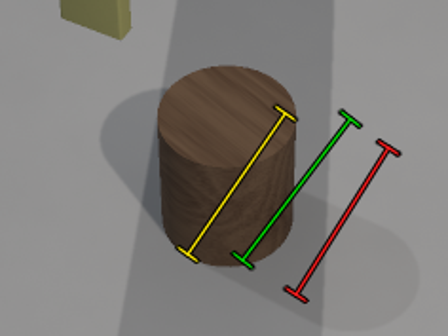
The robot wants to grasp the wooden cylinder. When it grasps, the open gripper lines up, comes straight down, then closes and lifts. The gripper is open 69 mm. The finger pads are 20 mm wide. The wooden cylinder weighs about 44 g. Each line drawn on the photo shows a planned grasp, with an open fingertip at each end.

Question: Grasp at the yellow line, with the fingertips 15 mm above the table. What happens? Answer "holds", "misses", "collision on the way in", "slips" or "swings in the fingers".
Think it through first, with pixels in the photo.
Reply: Open fingertips: (187, 254) and (285, 113)
Way in: clear.
The fingers overlap it by 34 mm from their tips.
Width at the pads: 43 mm
Once gripped, the pads press on it head-on.
Weight: about 44 g
Center of mass: (227, 166), 2 mm horizontally from the middle of where it's gripped
The pads can hold that.
Answer: holds
